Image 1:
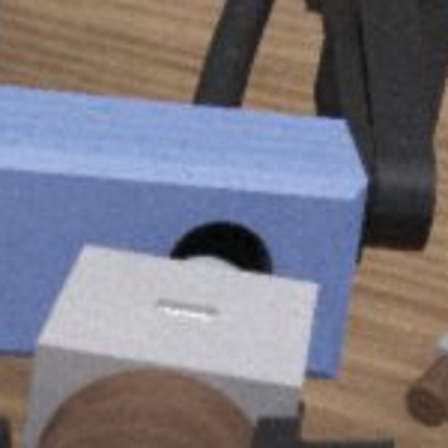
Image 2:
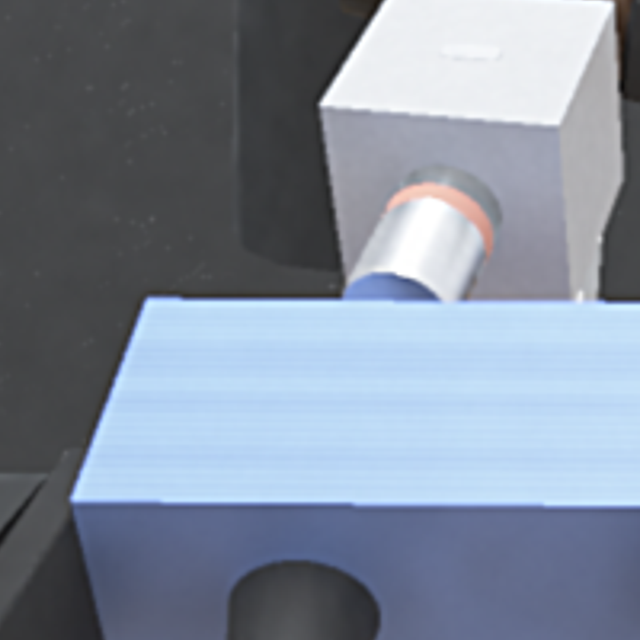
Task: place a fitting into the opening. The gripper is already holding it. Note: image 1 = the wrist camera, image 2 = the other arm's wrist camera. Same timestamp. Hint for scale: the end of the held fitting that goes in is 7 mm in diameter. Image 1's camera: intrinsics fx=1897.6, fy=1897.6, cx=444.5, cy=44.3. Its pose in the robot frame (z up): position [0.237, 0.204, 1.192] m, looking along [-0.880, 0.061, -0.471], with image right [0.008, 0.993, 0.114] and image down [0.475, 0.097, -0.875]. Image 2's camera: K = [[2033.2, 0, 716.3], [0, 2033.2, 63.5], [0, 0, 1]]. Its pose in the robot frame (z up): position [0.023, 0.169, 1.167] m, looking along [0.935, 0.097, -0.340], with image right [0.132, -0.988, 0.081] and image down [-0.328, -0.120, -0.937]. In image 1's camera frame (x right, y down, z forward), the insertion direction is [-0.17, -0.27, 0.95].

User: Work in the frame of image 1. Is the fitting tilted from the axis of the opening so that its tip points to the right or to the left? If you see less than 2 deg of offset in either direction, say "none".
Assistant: right

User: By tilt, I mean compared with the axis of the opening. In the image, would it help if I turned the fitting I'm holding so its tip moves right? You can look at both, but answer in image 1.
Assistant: No

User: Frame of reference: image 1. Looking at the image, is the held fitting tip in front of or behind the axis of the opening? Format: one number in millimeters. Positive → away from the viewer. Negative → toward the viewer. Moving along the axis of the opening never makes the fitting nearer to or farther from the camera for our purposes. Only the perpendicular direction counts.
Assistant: -0.6

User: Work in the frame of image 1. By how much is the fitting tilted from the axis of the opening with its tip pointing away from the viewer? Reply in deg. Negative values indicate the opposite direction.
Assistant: 1.3

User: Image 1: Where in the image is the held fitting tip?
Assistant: [205, 300]

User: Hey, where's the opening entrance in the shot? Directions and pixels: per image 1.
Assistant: [219, 270]

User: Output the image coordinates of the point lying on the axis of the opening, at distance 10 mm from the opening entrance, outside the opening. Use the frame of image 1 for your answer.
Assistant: [227, 326]

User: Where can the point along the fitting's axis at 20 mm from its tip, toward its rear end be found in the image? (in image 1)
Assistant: [165, 431]

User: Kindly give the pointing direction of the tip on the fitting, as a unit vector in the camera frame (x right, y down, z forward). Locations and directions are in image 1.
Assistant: [0.00, -0.27, 0.96]

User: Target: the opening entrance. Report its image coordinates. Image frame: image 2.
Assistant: [355, 393]

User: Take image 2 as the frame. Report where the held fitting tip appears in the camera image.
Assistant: [396, 316]

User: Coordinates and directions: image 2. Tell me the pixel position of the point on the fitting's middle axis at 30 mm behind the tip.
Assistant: [527, 51]

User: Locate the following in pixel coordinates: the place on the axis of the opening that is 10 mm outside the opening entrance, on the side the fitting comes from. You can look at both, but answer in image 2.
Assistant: [382, 279]

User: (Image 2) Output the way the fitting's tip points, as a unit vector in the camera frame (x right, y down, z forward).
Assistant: [-0.18, 0.52, -0.83]

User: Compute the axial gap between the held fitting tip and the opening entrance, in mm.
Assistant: 6.4 mm

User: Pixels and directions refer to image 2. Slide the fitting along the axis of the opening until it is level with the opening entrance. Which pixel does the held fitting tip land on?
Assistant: [380, 390]

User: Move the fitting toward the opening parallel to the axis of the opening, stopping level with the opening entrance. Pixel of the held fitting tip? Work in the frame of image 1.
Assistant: [201, 266]

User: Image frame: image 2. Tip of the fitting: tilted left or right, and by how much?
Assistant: Left by 9.6°
